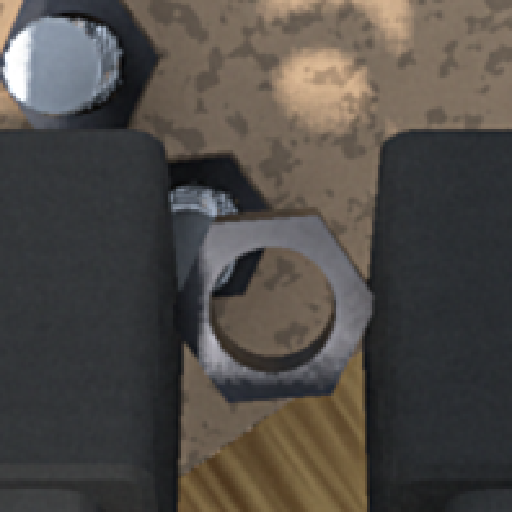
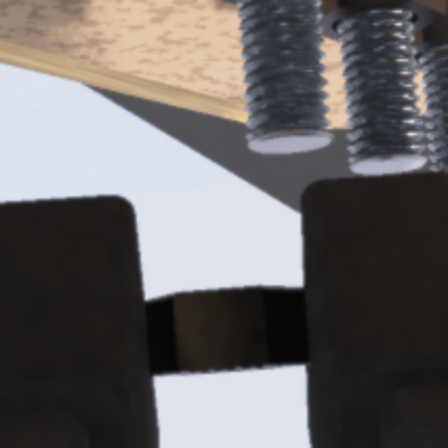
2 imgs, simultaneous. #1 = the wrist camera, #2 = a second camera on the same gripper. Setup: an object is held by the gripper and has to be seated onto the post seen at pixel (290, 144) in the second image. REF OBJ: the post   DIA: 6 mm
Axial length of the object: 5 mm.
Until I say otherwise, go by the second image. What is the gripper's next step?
Shift the object 5.2 mm to the right and 1.3 mm away from the viewer. Then guide it straight on.
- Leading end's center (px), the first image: (273, 296)
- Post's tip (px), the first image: (187, 252)
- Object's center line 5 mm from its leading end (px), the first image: (272, 310)
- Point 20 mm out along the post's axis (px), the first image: (167, 306)
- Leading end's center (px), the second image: (223, 293)
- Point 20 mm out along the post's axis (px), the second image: (314, 444)
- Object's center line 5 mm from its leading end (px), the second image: (229, 369)
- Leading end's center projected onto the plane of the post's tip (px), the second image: (213, 147)
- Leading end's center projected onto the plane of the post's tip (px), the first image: (273, 270)
